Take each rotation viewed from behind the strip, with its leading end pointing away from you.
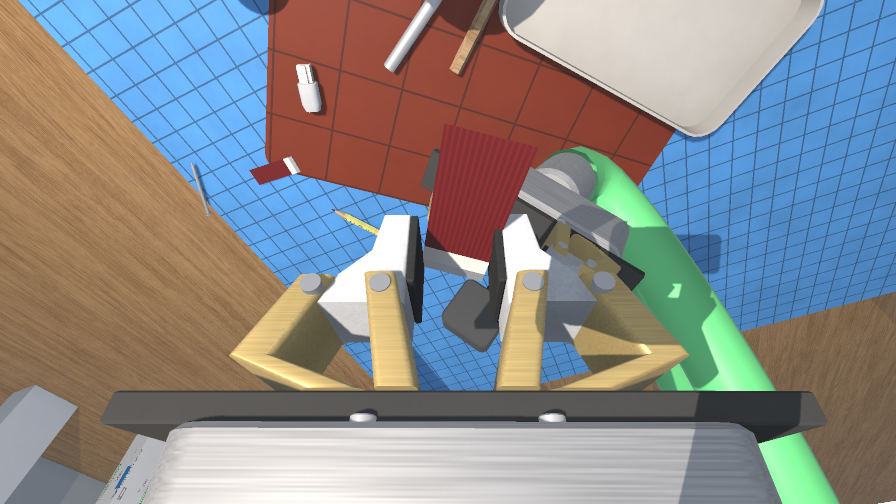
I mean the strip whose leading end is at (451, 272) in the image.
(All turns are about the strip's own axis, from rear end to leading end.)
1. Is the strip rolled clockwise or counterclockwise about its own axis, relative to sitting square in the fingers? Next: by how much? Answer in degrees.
Clockwise, 12 degrees
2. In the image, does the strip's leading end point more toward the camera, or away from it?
Away
